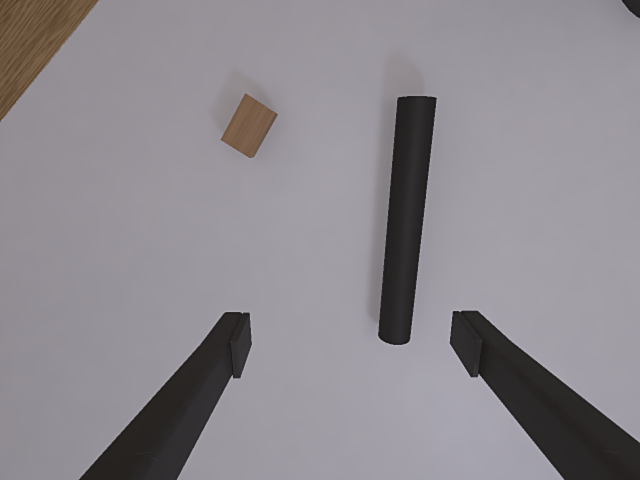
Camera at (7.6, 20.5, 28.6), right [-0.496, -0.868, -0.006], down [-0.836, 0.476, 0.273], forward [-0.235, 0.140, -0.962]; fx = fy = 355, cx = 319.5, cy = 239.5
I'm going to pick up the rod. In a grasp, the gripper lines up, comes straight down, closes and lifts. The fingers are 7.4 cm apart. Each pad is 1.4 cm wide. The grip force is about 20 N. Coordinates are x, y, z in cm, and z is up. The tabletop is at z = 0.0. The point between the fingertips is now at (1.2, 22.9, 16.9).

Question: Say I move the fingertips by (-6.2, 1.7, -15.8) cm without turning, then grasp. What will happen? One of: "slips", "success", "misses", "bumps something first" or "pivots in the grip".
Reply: bumps something first
